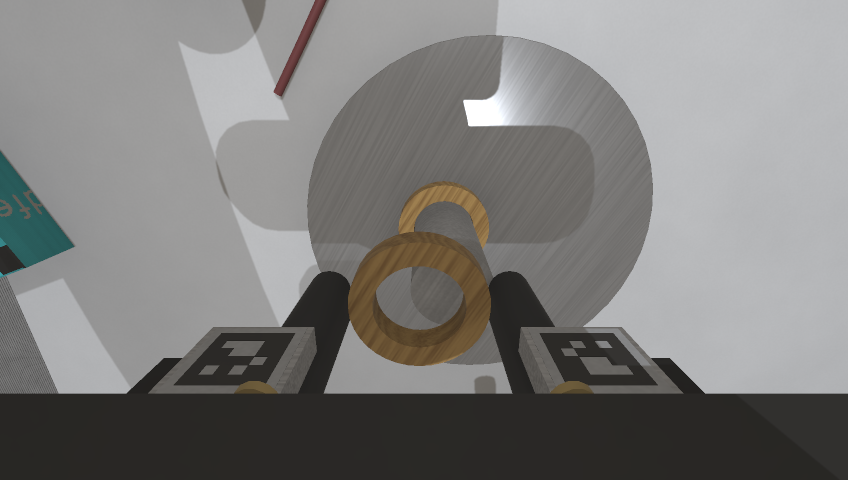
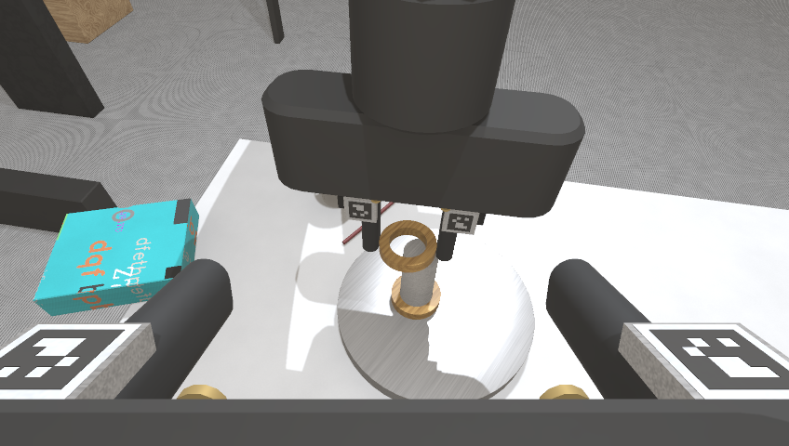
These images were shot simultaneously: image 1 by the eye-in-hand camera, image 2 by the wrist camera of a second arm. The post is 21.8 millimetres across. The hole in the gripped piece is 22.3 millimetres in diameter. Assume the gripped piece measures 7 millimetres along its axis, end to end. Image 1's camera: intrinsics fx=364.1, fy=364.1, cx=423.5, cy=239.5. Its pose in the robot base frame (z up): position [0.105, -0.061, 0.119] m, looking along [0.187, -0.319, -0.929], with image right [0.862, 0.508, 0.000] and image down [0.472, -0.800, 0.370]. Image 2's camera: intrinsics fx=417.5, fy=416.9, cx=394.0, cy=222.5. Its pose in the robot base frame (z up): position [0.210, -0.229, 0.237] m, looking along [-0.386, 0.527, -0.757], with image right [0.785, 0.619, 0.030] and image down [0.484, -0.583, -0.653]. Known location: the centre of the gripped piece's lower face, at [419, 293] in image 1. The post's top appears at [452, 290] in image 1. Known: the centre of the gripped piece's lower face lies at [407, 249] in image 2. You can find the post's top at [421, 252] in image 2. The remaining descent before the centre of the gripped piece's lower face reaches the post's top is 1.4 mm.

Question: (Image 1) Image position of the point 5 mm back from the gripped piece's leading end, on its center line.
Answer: [419, 303]
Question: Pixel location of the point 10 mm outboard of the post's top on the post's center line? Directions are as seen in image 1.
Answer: [455, 311]
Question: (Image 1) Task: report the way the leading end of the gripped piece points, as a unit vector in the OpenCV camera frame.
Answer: [0.00, -0.37, 0.93]
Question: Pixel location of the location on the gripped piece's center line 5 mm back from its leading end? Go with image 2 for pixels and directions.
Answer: [407, 244]
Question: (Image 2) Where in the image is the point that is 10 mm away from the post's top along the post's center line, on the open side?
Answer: [422, 242]
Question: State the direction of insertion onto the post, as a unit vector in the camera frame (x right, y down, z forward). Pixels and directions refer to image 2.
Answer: [-0.03, 0.65, 0.76]
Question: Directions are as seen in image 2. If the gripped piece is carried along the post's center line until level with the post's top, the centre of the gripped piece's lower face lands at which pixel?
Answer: [407, 250]
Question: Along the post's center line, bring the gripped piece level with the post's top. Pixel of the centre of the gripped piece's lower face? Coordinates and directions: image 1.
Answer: [419, 290]
